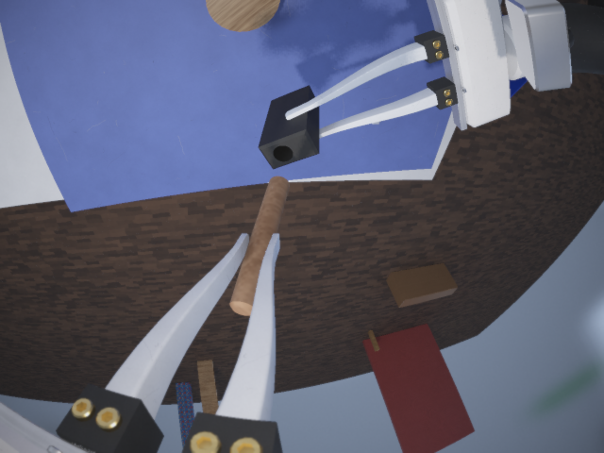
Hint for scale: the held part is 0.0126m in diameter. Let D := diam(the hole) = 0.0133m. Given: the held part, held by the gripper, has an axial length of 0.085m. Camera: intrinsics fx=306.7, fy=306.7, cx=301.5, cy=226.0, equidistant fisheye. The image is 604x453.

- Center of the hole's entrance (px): [283, 153]
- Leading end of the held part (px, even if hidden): [280, 182]
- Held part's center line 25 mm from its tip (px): [270, 212]
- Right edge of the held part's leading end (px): [287, 183]
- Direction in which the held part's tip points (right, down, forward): [0.16, -0.76, 0.63]
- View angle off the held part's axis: 44 degrees
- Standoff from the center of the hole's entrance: 24.3 mm
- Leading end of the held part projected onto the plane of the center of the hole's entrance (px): [283, 157]
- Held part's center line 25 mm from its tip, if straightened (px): [275, 212]
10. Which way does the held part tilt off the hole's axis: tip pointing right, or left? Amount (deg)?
6 degrees right
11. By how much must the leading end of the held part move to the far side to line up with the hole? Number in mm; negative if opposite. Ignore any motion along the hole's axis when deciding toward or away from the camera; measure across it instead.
-3.1
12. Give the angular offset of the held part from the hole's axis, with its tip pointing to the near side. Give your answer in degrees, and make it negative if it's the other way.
1
